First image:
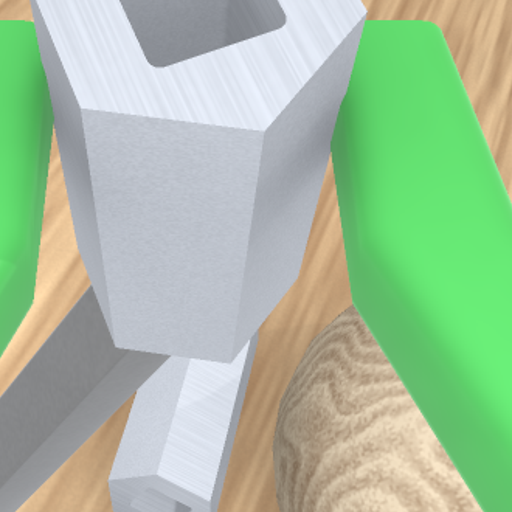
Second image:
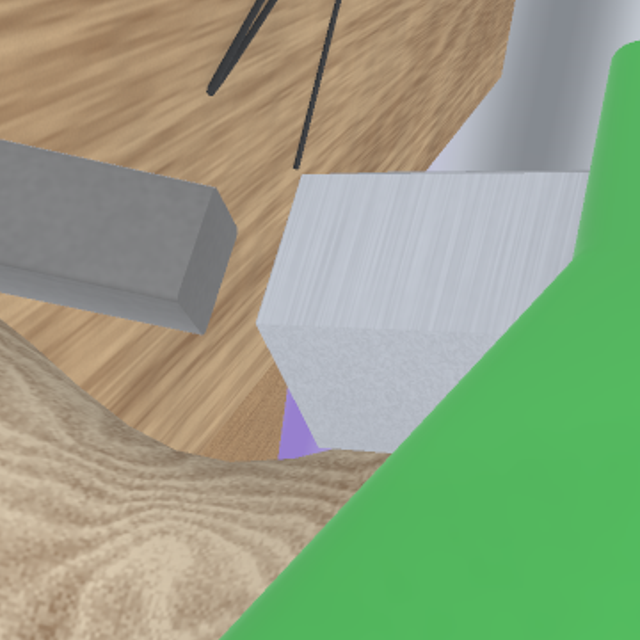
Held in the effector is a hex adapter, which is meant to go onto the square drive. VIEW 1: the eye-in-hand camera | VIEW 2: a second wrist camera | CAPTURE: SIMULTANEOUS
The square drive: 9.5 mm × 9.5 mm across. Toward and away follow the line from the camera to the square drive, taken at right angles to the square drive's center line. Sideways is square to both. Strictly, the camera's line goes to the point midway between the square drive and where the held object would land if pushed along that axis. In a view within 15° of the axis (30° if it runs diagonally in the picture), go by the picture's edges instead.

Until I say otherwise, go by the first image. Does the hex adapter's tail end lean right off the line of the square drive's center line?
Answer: no
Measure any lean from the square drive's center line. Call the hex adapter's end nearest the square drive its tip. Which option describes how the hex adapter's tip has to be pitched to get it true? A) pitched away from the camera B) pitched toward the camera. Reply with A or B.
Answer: B
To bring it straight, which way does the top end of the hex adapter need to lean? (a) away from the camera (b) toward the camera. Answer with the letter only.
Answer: a
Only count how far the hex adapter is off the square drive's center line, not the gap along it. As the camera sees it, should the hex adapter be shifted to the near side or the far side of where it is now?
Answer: the far side
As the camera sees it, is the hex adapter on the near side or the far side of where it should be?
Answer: the near side
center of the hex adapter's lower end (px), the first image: (186, 263)
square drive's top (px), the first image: (144, 306)
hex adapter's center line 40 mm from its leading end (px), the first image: (192, 55)
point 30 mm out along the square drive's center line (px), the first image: (277, 158)
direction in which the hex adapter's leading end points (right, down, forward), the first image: [0.00, 0.50, 0.87]
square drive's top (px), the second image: (209, 263)
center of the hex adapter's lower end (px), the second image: (355, 303)
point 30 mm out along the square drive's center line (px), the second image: (586, 345)
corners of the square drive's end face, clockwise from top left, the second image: (214, 184), (238, 230), (204, 337), (176, 300)
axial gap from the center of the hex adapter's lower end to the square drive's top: 12 mm
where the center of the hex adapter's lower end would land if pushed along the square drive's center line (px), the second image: (202, 270)
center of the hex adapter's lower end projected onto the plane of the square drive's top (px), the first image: (140, 315)
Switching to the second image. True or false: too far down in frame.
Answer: True
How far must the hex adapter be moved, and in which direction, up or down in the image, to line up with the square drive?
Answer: 1 mm up
